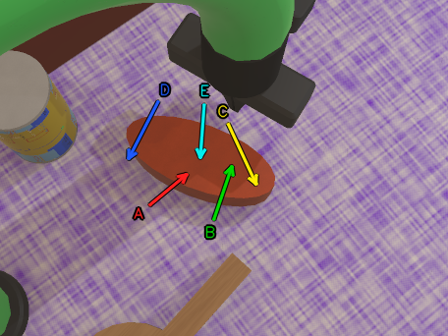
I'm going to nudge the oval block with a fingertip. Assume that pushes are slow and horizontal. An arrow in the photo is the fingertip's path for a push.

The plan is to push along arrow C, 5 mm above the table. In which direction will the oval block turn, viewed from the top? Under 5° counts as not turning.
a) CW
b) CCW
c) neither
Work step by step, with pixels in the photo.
The push goes from (228, 123) to (256, 183).
In the photo, it goes mostly down.
The center of mass is at (200, 162).
The push's line passes right of the center of mass.
Pushing down, right of the center of mass, turns it clockwise.
Answer: a
